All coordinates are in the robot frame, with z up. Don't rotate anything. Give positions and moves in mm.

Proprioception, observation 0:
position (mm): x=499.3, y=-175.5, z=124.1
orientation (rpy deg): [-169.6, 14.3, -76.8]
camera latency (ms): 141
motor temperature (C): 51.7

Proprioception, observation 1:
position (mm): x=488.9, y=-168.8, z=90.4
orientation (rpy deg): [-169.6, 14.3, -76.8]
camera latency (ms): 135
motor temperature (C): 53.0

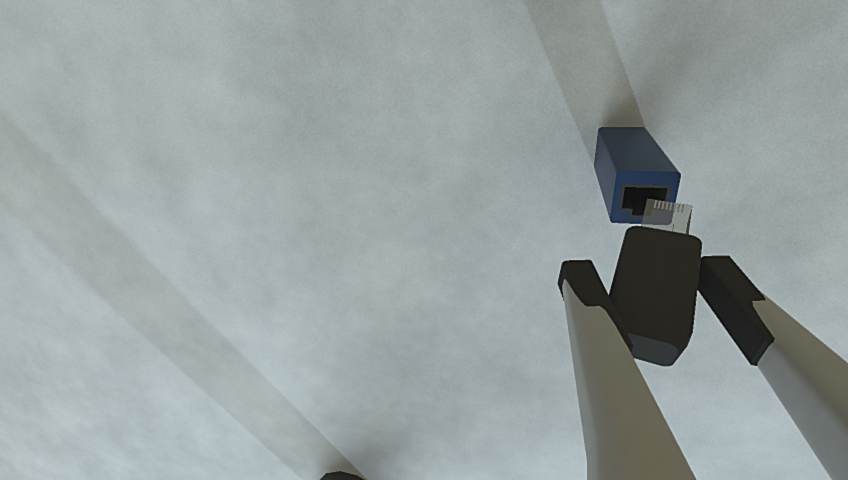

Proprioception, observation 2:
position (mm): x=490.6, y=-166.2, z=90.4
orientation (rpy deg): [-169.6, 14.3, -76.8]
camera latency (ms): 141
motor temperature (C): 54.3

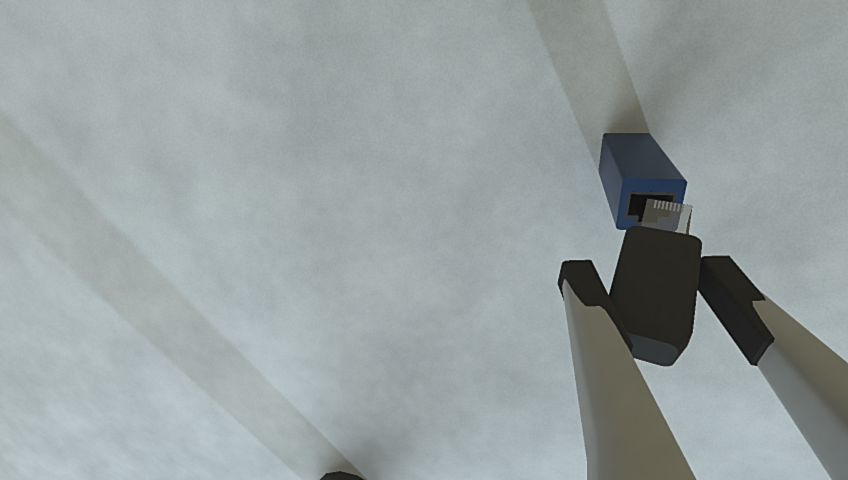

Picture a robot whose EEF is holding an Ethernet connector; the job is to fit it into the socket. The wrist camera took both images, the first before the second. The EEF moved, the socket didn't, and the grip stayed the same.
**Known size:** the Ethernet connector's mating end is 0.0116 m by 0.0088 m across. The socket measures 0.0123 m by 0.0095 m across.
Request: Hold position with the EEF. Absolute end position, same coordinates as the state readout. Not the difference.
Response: x=490.6, y=-166.2, z=90.4
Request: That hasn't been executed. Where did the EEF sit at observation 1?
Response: x=488.9, y=-168.8, z=90.4
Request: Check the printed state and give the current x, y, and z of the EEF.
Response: x=490.6, y=-166.2, z=90.4
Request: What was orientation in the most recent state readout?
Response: [-169.6, 14.3, -76.8]
